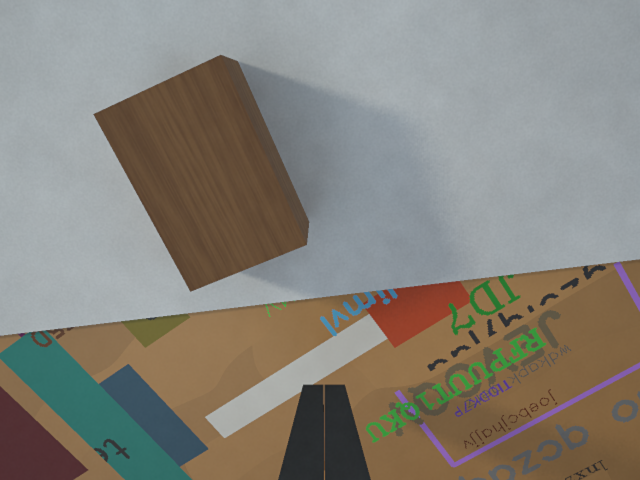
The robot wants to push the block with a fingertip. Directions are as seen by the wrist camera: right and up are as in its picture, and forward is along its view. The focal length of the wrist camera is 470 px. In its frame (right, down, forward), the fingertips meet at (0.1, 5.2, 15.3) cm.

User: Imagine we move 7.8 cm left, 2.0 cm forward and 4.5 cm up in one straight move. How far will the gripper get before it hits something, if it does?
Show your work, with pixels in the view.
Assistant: Path of the gripper's tip: (324, 400) to (112, 258)
Height above the table: 1.4 cm to -1.9 cm
After 4.0 cm, a finger hits the table at (224, 319).
Answer: About 4.0 cm

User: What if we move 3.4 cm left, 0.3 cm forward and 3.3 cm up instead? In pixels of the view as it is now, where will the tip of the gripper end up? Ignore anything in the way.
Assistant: (220, 298)

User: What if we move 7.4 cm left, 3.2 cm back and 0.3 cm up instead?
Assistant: (36, 428)
